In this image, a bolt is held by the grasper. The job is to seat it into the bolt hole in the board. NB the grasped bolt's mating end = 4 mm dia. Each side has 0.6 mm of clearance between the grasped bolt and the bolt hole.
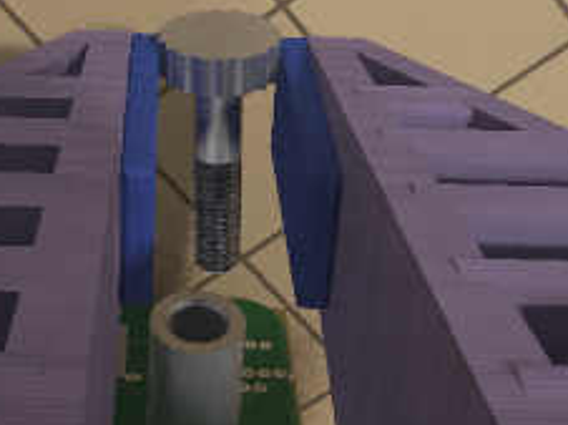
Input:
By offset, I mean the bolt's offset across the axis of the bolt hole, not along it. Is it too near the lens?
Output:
Yes
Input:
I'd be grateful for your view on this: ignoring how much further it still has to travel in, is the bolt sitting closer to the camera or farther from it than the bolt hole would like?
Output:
closer
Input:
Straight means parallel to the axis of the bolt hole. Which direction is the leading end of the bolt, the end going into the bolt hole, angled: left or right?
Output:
right
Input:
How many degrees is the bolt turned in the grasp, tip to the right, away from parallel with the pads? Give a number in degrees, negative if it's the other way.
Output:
2
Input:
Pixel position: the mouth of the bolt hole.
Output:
(197, 320)
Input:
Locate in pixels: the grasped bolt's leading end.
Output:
(216, 261)
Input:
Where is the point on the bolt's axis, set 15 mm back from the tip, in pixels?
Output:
(218, 103)
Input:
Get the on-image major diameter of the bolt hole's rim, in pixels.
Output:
57
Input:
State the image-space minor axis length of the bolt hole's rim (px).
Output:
38
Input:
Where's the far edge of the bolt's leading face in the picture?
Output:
(217, 247)
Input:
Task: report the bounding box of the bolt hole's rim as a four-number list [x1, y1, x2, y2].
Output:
[169, 302, 226, 339]
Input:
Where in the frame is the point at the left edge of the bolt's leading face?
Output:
(193, 260)
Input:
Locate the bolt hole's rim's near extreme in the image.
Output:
(196, 339)
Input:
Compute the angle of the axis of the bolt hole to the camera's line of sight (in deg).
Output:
51
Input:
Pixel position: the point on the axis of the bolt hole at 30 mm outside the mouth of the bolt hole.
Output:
(212, 15)
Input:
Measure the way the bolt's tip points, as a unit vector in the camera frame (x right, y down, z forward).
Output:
[0.01, 0.92, 0.40]
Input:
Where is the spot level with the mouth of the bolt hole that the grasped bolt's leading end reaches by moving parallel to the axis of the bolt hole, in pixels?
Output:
(212, 343)
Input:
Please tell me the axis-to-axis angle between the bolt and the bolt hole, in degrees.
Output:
2
